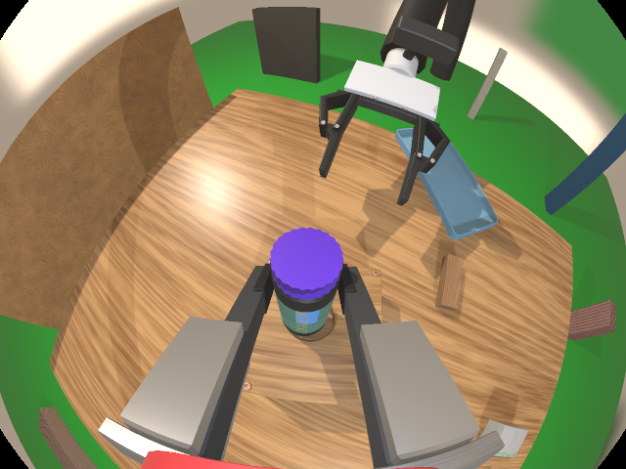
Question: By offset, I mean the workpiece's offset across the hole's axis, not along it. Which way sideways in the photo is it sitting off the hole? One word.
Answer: left

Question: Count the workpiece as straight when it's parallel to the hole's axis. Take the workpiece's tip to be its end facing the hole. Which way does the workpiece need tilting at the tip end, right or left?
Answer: Right

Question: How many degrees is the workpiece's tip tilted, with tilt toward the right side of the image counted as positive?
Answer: -2°
